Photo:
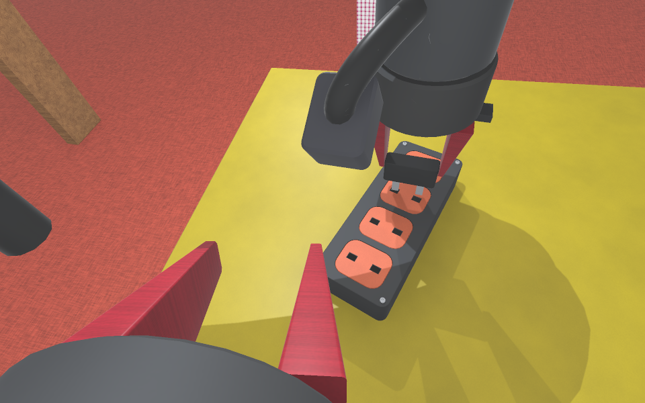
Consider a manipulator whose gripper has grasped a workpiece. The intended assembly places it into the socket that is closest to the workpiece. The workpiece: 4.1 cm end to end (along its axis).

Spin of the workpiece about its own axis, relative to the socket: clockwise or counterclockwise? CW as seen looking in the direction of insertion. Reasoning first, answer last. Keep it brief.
Across its lower end, its midline runs from (391, 188) to (422, 194)
Matched to the socket, that would run from (393, 185) to (421, 197)
So it's rolled about 15° counterclockwise
Answer: Counterclockwise
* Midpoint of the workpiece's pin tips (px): (406, 191)
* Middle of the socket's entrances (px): (405, 194)
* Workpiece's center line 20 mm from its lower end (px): (409, 177)
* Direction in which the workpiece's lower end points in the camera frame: [0.08, 0.61, 0.79]
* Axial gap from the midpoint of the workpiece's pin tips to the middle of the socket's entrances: 2.8 mm
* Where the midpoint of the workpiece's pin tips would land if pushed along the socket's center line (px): (406, 192)
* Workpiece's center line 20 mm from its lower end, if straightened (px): (409, 177)
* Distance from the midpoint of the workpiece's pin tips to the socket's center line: 2.2 mm
